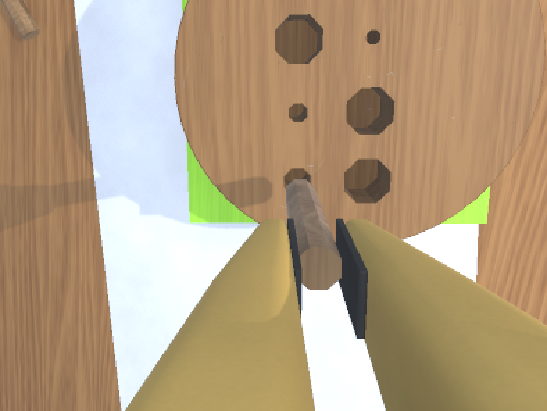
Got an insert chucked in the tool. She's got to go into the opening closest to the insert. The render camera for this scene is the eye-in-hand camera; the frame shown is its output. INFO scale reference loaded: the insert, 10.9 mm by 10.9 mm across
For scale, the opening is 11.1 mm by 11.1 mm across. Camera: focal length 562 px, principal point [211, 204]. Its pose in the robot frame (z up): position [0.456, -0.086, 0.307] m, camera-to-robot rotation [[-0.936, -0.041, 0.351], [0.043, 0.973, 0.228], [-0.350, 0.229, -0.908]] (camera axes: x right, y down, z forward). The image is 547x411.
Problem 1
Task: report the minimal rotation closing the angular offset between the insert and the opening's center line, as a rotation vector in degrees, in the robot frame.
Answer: [0, 0, 0]

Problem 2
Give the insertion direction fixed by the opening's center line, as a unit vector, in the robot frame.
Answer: [0.26, -0.01, -0.97]

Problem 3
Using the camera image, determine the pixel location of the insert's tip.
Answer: [299, 193]

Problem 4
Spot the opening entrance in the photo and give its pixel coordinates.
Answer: [297, 181]

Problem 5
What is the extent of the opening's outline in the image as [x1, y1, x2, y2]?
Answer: [283, 168, 310, 194]

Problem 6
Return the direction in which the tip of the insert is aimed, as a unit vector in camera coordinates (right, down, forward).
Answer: [0.10, -0.24, 0.97]

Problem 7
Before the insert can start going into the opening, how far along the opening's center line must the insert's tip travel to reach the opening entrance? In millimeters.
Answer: Hard to tell when looking along the axis: about 18 to 43 mm. A look from the side would help.

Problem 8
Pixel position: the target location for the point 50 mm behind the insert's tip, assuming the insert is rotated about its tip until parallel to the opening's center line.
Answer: [309, 229]

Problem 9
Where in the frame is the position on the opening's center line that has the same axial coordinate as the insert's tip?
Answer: [300, 193]

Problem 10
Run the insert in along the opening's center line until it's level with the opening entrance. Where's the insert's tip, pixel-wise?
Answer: [297, 181]
